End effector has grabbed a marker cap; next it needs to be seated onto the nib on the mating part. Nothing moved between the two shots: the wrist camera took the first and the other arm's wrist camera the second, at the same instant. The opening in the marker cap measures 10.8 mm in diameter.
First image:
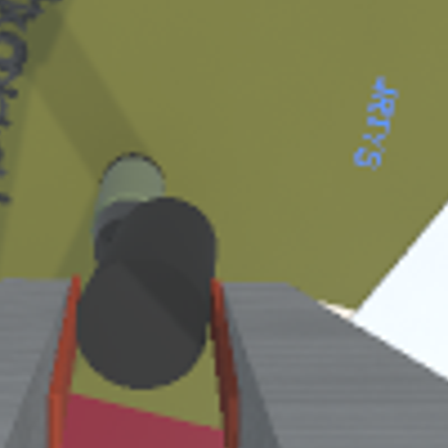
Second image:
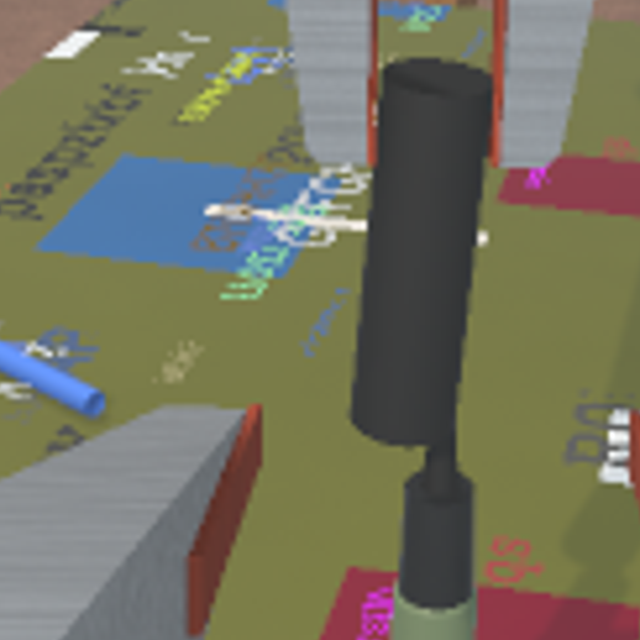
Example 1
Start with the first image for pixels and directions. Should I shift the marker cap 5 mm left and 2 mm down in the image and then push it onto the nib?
No. Tilt the marker cap's rear end 4 deg right, pivoting on its leading end. Then make that move, and push it straight on.
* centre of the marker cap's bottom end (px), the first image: (165, 247)
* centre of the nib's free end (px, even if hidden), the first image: (125, 263)
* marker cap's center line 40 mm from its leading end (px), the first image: (145, 312)
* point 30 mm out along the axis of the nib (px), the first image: (120, 311)
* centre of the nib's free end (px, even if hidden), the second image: (442, 416)
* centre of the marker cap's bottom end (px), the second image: (402, 421)
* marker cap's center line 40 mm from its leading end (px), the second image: (433, 125)
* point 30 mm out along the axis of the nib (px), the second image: (452, 199)
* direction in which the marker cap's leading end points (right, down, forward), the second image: [-0.10, 0.92, 0.37]
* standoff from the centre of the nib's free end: 1 mm
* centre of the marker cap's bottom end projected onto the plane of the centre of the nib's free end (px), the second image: (402, 424)
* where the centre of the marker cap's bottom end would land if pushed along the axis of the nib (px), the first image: (165, 246)
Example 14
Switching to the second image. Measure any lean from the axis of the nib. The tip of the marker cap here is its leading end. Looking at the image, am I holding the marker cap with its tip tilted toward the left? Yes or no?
Yes
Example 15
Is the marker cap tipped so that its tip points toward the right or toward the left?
Its tip points toward the left.
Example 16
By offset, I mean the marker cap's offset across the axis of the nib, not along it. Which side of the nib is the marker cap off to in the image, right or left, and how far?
Left, 5 mm
